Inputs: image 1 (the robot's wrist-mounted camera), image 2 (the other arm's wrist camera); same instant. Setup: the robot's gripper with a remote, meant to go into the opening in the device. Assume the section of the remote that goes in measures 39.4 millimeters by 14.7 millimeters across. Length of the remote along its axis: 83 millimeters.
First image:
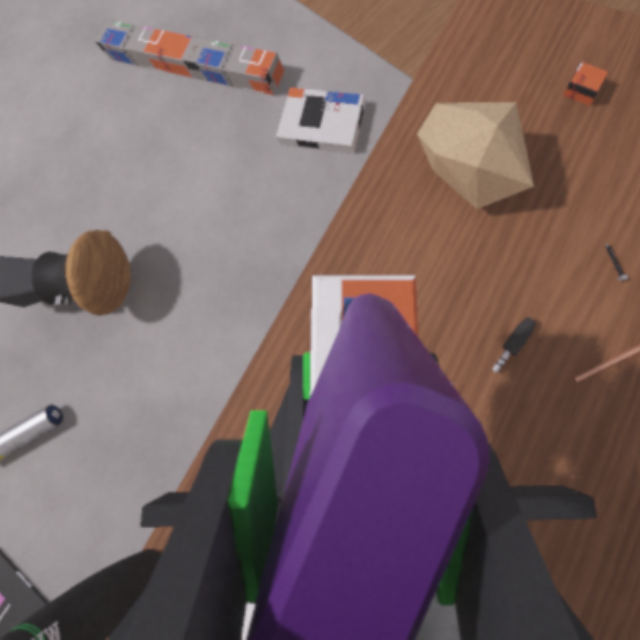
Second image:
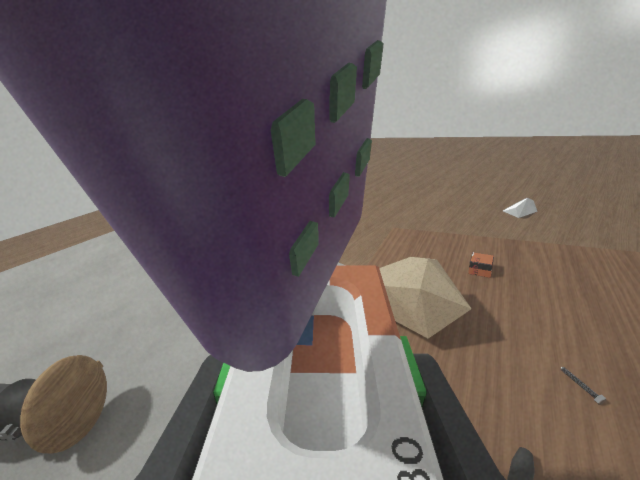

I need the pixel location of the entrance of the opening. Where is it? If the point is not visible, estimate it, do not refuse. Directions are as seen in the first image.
[368, 364]
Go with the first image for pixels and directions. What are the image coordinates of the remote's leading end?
[353, 361]
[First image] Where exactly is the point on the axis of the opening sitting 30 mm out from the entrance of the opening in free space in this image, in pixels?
[374, 358]
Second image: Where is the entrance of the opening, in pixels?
[323, 338]
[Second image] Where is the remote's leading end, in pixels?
[295, 262]
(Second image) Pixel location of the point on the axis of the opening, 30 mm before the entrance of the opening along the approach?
[324, 204]
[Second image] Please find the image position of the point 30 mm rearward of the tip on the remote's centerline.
[271, 72]
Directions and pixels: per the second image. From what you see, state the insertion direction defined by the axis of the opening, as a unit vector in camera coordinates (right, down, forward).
[0.00, 0.88, 0.48]
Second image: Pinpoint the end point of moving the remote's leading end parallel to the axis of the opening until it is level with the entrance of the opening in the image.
[299, 338]
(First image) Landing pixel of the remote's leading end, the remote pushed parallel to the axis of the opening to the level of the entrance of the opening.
[352, 365]
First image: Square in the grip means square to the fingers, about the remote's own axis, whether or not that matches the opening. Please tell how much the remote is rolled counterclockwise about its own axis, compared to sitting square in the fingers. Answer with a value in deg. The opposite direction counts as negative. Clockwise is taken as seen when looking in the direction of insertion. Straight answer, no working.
-23
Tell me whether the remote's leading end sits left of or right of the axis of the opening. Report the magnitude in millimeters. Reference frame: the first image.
Left, 5.1 mm
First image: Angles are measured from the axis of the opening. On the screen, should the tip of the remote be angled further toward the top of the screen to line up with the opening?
No
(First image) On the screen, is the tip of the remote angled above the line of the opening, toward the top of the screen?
Yes
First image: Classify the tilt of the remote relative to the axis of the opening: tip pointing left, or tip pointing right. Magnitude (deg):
Right, 1°
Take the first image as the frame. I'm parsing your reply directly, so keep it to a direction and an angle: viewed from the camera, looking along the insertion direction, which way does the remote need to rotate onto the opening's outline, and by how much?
counterclockwise 23°
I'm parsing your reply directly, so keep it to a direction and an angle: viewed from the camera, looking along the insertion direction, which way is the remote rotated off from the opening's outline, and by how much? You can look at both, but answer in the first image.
clockwise 23°
